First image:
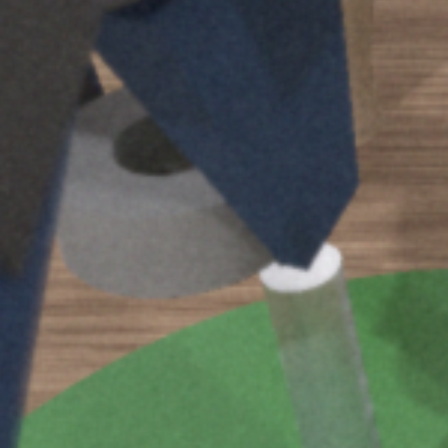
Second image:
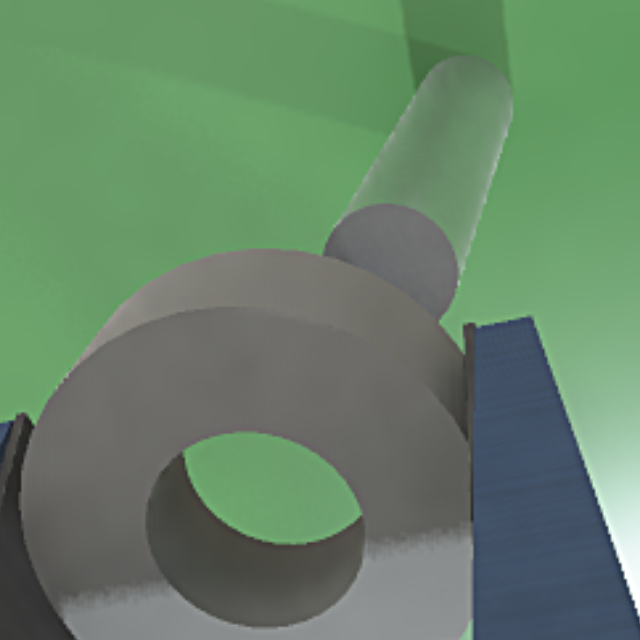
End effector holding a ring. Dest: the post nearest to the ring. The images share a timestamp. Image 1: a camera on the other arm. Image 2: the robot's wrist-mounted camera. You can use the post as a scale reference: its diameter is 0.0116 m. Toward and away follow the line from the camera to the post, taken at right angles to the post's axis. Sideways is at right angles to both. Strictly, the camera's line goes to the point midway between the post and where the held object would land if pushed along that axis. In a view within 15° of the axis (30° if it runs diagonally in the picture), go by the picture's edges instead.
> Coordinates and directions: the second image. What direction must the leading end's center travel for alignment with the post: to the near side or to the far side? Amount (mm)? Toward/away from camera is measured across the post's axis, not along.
near side, 13.2 mm
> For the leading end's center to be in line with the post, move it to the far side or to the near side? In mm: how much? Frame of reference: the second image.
near side, 13.2 mm
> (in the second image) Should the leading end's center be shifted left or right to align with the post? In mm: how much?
right, 1.5 mm
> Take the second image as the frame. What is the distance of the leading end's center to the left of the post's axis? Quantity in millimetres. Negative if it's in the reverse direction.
+1.5
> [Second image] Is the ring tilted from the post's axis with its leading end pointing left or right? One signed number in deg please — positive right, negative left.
-3
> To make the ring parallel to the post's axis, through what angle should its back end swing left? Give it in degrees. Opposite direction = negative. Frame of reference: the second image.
+3
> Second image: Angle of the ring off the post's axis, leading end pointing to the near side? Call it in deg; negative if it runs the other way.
-2
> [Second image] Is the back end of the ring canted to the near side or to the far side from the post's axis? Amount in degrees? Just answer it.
near side, 2°
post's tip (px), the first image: (300,266)
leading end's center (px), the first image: (189,220)
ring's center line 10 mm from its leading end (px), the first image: (177,161)
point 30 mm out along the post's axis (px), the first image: (260,90)
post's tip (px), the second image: (389,272)
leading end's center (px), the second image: (282,456)
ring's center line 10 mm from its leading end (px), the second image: (262,512)
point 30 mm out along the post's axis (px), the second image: (323,418)
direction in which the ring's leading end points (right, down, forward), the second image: [0.05, -0.50, 0.87]
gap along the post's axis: 13.0 mm
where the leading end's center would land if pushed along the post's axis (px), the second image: (313,392)
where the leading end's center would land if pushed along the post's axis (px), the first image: (208,294)
